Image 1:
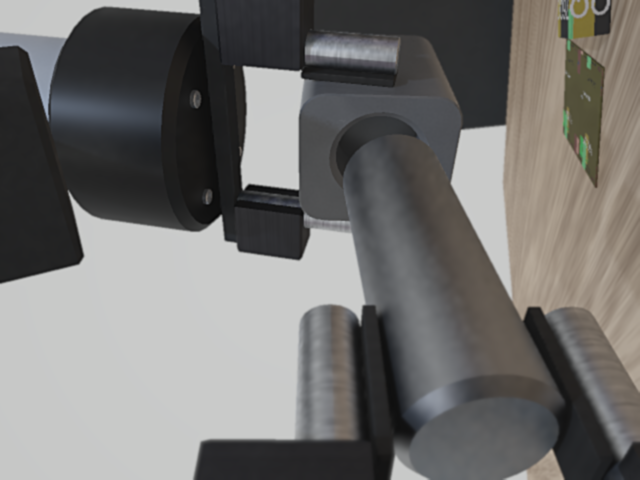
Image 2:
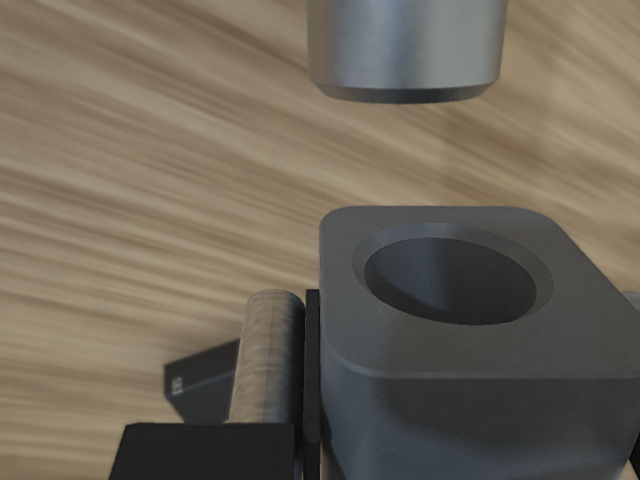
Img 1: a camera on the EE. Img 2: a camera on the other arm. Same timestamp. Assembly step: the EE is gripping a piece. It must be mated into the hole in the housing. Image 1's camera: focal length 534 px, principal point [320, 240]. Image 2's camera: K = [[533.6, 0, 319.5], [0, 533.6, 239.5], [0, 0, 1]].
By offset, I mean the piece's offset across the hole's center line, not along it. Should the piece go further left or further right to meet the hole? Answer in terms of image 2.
right
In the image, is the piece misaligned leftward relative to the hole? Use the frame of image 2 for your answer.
Yes
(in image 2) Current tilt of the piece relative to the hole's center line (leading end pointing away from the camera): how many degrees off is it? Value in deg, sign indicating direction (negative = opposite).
-4
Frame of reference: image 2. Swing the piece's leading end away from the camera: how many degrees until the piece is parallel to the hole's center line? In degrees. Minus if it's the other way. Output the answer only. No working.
+4
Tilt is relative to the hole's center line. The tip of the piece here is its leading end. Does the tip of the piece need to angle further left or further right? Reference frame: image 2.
Further left
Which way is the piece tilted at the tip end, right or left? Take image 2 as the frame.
Right
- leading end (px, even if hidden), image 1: [390, 175]
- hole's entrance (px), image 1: [379, 159]
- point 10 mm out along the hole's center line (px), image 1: [381, 176]
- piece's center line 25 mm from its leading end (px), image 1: [409, 232]
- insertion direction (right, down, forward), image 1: [0.03, -0.60, 0.80]
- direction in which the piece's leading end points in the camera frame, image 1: [-0.06, -0.58, 0.81]
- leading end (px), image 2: [400, 91]
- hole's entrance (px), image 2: [449, 265]
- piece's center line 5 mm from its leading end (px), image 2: [402, 52]
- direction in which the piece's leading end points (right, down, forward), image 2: [0.02, 0.92, 0.39]
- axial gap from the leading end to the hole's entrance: 26.7 mm
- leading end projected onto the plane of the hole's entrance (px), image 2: [386, 264]
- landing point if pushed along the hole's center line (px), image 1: [383, 129]
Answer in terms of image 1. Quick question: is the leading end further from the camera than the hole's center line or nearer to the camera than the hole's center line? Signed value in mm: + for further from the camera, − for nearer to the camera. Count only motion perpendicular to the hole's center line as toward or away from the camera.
-9.5
